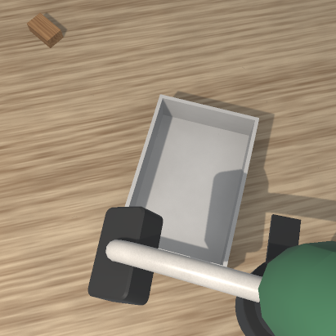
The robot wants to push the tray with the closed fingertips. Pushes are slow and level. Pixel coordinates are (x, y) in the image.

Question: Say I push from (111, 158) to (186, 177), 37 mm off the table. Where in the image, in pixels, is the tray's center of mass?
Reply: (189, 184)

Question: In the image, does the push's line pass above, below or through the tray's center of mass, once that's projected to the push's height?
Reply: Through it

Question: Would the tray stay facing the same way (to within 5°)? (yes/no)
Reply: yes
